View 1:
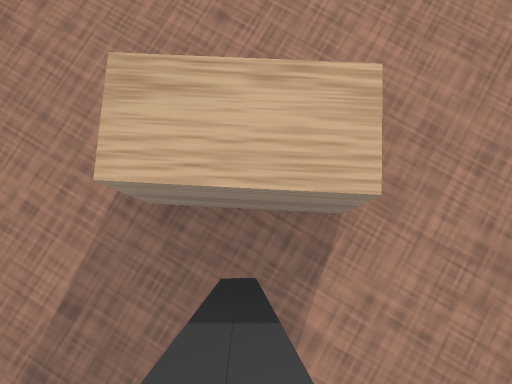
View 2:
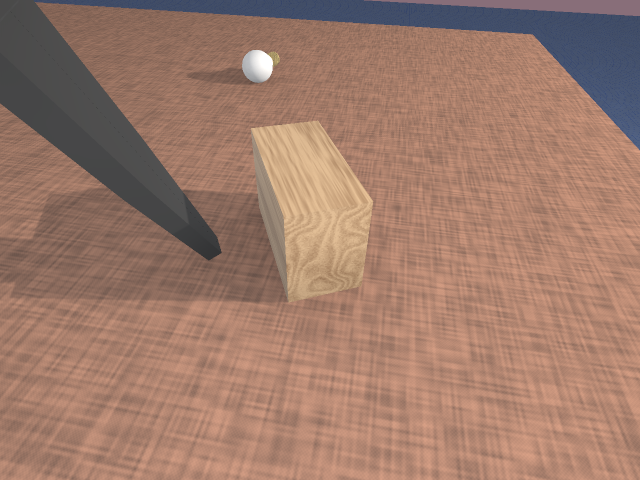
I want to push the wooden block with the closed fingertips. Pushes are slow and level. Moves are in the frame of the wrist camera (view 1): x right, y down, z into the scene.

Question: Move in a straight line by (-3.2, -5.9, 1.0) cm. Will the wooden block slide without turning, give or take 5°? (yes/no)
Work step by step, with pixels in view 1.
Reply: The push goes from (239, 285) to (160, 132).
In view 1, it goes mostly up.
The center of mass is at (244, 145). Projected to the push's height, it's at (247, 159).
The push's line passes left of the center of mass.
Pushing up, left of the center of mass, turns it clockwise.
Answer: no

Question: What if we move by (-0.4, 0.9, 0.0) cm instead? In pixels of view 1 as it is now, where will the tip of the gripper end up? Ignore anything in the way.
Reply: (229, 309)

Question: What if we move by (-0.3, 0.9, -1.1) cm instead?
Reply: (230, 319)
